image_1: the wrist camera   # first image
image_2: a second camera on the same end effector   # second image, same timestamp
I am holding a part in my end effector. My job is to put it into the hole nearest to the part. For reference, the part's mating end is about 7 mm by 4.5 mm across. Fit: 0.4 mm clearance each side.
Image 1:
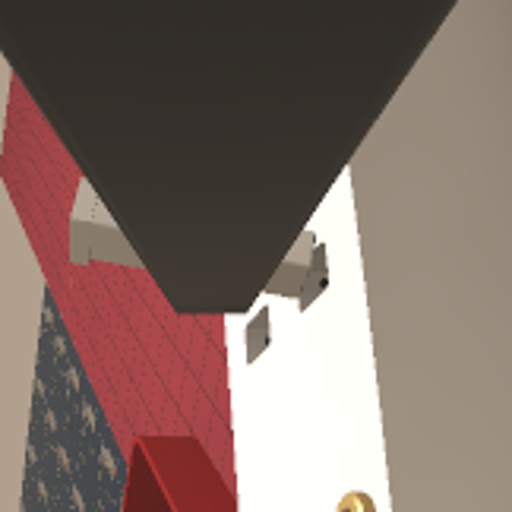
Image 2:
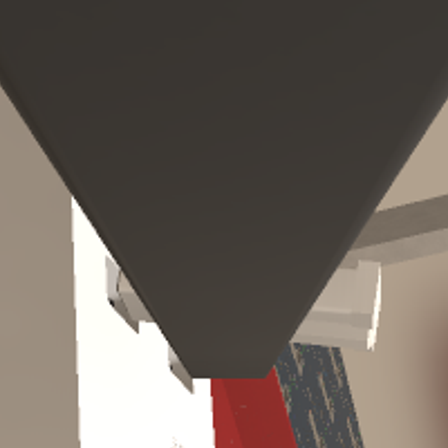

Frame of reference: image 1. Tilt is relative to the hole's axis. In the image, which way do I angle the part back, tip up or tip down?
Tip up

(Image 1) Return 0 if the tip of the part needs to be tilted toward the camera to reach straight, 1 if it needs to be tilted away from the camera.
1

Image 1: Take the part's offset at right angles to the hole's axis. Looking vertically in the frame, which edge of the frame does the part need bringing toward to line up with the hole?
The bottom edge

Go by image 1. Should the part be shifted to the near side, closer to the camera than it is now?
No

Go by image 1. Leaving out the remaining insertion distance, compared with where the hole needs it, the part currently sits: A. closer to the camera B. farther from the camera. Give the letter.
A
